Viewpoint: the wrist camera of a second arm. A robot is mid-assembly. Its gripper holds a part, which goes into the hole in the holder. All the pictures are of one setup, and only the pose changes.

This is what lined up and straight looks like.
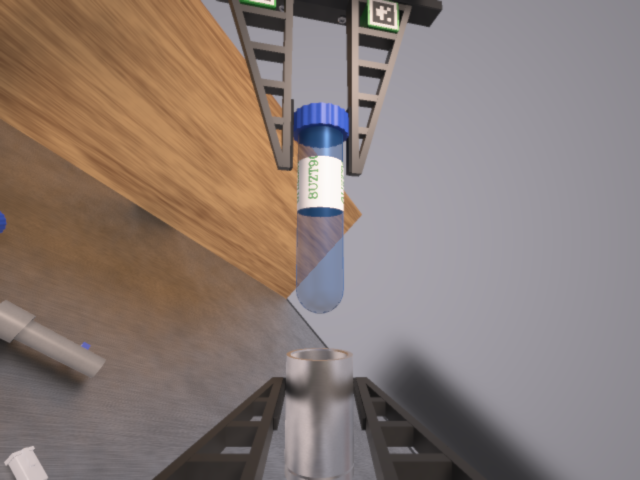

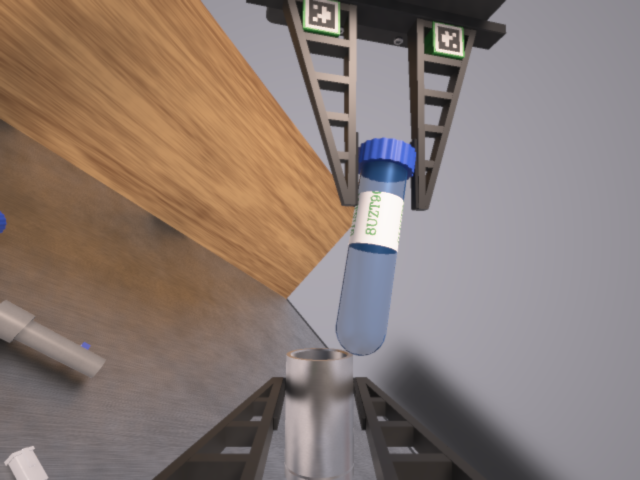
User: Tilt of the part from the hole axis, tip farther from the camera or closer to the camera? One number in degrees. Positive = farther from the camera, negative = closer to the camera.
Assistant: -3.3
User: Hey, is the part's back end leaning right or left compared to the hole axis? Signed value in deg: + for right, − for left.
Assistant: 9.6
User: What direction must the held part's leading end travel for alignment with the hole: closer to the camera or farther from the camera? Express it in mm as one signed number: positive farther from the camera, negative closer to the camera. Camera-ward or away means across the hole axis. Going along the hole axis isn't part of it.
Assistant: 5.0
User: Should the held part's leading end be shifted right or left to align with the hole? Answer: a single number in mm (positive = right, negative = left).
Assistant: -15.9
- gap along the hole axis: 0.7 mm

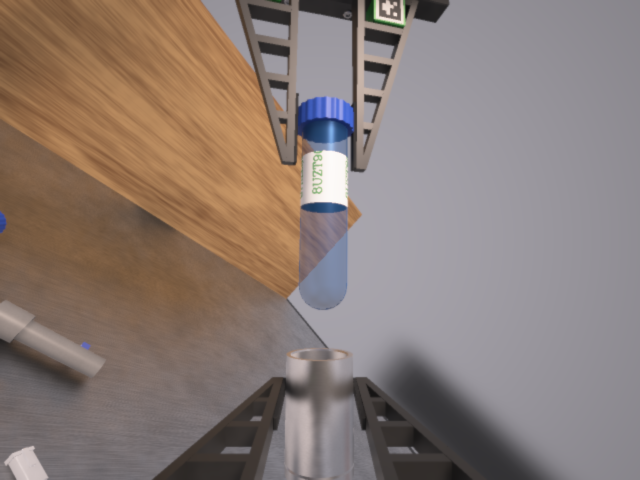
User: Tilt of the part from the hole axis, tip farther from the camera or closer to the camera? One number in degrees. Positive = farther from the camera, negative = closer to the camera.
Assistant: 0.0
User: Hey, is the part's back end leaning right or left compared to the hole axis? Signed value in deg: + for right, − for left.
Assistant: 0.6
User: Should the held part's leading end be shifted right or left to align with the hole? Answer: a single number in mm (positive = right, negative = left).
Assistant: -1.2
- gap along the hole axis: 19.0 mm

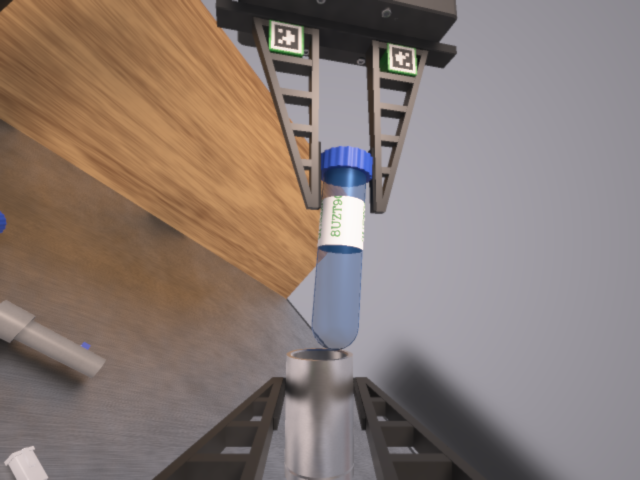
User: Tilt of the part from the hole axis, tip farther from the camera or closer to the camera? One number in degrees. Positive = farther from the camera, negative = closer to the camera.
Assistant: -4.7
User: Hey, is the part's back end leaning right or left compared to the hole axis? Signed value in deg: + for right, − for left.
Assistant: 4.1
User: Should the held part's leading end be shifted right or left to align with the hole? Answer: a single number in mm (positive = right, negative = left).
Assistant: -6.1
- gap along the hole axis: 1.2 mm
